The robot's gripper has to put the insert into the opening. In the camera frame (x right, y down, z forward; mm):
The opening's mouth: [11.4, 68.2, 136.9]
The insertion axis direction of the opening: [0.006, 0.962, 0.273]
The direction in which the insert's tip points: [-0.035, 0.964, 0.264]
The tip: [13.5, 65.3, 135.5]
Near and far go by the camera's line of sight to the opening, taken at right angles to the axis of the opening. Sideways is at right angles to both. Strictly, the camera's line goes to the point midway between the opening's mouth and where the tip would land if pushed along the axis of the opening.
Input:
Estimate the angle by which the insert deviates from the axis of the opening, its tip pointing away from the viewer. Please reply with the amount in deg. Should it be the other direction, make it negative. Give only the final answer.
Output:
-1

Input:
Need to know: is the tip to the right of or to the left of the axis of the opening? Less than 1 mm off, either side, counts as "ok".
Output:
right

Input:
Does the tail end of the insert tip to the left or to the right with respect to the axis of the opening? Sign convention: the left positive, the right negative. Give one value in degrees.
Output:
-2

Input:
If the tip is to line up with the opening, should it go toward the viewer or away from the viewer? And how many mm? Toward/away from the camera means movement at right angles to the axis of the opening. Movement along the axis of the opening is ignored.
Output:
0.3 mm away
